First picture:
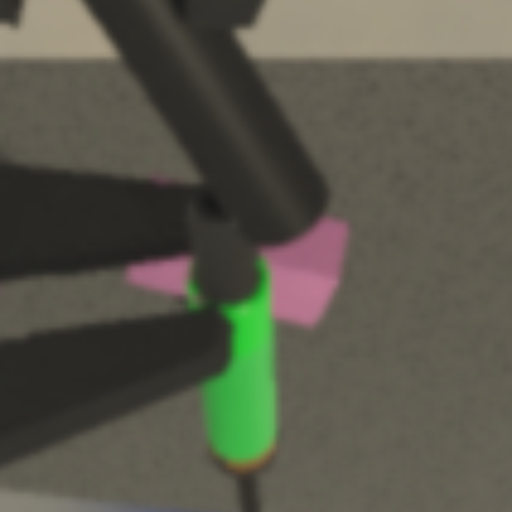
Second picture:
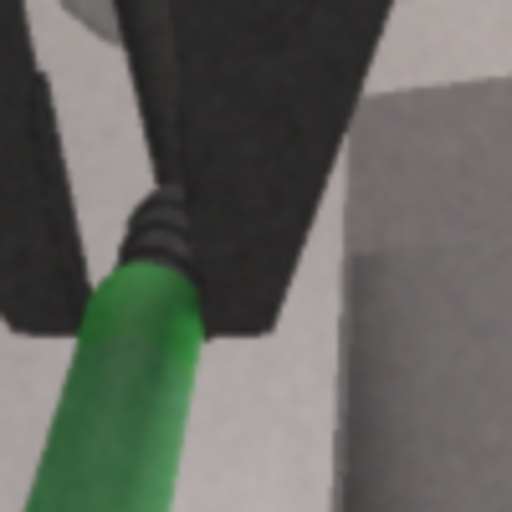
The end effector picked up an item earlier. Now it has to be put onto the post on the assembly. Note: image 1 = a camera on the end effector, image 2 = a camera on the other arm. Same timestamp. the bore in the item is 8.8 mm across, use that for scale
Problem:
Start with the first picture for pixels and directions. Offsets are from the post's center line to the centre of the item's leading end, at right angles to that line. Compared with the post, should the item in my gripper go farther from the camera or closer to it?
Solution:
It should go farther from the camera.

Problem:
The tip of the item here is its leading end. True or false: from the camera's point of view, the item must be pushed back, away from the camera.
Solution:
True

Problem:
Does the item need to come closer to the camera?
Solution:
No.

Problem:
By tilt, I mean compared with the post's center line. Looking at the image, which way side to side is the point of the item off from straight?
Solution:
Right

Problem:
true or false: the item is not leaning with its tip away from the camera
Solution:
true

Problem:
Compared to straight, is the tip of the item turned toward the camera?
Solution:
Yes

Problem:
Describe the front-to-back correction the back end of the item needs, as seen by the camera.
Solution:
Leaning toward the camera

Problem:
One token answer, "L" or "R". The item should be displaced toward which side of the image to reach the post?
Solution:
L

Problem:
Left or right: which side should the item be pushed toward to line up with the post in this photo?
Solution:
left
